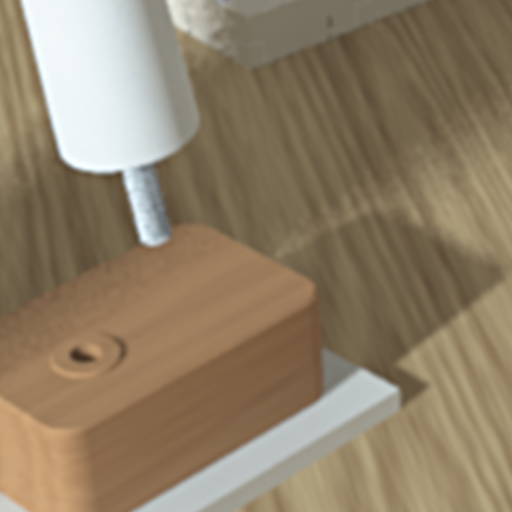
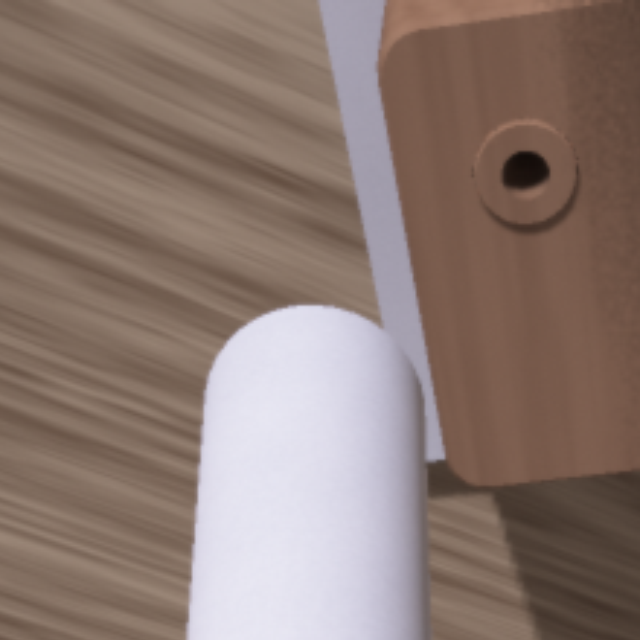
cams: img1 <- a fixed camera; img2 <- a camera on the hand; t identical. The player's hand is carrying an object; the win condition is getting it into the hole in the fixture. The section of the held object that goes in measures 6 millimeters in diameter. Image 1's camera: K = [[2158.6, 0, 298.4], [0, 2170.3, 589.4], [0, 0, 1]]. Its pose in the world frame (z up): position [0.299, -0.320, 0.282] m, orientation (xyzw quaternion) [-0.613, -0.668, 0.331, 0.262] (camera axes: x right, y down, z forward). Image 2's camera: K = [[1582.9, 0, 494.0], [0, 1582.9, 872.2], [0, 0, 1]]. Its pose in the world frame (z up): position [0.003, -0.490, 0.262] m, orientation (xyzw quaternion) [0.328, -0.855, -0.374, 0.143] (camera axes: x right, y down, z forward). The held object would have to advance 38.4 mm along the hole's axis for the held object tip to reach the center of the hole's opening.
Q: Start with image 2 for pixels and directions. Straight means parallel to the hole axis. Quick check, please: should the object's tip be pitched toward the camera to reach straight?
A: Yes
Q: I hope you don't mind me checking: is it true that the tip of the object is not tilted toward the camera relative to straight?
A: Yes
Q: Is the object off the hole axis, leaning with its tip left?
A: yes
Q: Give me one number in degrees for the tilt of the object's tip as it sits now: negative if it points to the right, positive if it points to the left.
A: +4°
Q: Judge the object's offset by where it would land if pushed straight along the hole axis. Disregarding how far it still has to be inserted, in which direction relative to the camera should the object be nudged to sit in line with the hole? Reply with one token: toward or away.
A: toward
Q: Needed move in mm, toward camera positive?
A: 6.9 mm
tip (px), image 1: [156, 236]
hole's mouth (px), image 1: [85, 353]
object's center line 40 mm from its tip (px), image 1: [105, 42]
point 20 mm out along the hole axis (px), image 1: [74, 270]
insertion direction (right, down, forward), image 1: [0.06, 0.76, 0.64]
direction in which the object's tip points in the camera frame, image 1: [0.18, 0.75, 0.63]
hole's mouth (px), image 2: [525, 175]
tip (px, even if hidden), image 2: [317, 339]
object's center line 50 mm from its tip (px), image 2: [313, 530]
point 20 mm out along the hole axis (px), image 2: [527, 239]
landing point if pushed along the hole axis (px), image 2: [337, 206]
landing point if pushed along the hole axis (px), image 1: [175, 404]
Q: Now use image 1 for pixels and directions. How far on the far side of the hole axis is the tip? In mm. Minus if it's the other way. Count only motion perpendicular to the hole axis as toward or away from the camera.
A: -22.1
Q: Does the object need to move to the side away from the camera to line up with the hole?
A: Yes
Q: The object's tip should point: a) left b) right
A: a
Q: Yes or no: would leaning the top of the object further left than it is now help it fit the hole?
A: no
